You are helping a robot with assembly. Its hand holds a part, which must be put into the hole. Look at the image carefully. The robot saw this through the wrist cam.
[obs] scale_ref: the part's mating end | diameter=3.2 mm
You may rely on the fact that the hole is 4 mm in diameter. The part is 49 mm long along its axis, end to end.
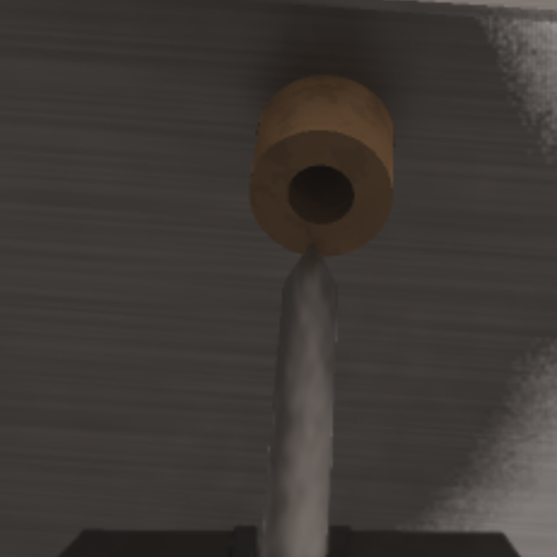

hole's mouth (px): (320, 195)
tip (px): (312, 246)
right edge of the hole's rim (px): (354, 198)
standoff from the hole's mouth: 0.2 mm
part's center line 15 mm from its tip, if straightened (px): (300, 388)
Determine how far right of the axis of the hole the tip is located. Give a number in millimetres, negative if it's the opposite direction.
-0.2
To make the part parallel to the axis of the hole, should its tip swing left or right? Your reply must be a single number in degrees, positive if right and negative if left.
1
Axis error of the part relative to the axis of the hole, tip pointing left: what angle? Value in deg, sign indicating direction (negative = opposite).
1
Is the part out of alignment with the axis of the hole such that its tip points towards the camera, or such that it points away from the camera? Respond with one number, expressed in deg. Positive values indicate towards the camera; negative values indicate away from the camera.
1
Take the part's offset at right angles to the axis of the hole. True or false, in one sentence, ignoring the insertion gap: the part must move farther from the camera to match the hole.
False, it must not move farther from the camera.
